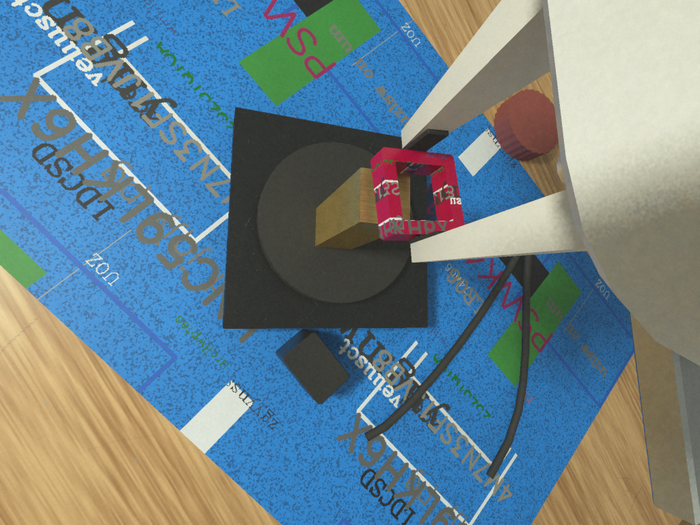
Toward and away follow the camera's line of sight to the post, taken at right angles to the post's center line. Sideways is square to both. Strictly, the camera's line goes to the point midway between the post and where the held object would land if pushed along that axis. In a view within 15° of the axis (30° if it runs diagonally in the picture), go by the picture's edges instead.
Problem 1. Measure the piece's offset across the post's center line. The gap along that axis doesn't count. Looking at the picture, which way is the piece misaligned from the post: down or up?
Down
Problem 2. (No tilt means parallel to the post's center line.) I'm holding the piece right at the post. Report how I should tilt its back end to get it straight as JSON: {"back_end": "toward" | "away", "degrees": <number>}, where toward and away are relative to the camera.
{"back_end": "toward", "degrees": 6}
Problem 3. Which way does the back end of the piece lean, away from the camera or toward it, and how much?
Away from the camera, 6 degrees.
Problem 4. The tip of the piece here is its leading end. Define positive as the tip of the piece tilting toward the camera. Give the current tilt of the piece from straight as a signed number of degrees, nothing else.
6
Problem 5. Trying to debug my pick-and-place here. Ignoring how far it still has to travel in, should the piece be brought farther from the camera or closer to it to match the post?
Closer
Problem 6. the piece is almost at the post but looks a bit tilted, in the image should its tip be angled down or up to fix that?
its tip should be angled up.
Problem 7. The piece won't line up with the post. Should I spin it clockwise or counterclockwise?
Spin it 5° clockwise.
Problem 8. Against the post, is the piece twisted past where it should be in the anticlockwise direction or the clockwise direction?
anticlockwise
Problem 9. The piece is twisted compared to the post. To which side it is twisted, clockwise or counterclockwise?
Counterclockwise
